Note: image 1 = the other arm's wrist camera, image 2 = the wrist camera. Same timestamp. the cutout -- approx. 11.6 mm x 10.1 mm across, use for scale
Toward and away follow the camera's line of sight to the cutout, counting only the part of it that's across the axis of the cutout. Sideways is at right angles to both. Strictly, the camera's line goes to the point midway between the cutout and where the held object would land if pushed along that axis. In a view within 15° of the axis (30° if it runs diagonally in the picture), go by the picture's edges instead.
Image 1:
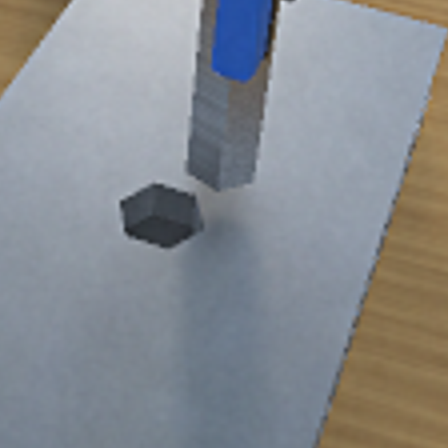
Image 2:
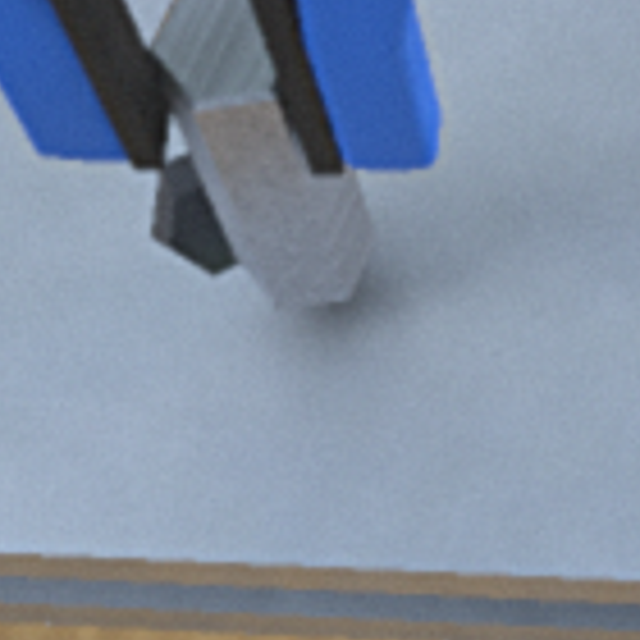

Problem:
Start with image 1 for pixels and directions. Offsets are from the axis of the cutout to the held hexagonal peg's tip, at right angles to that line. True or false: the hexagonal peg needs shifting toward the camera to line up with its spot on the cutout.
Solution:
True
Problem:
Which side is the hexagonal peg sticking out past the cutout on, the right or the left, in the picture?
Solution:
right
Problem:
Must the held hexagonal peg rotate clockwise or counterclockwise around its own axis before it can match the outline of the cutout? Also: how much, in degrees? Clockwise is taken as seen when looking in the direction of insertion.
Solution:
18° counterclockwise
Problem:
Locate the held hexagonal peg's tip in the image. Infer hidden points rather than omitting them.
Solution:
(221, 166)
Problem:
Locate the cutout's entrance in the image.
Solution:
(161, 215)
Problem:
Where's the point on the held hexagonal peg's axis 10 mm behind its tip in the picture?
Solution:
(228, 109)
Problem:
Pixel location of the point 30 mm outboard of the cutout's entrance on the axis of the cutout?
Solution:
(175, 31)
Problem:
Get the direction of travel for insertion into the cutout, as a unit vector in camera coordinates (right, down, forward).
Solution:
[-0.06, 0.73, 0.68]
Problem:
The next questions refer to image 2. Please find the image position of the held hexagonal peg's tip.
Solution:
(308, 251)
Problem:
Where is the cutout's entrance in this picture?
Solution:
(222, 203)
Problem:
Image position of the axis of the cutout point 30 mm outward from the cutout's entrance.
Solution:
(140, 16)
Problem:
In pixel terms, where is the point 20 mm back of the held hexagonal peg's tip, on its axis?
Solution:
(263, 133)
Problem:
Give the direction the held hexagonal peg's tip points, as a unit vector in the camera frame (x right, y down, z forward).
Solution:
[0.06, 0.41, 0.91]
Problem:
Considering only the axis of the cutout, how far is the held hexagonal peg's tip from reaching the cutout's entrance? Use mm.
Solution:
4.1 mm
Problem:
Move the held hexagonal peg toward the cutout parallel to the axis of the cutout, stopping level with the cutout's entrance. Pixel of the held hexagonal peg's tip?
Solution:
(316, 272)
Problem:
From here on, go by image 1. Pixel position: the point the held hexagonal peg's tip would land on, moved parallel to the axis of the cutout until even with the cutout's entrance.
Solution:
(219, 188)
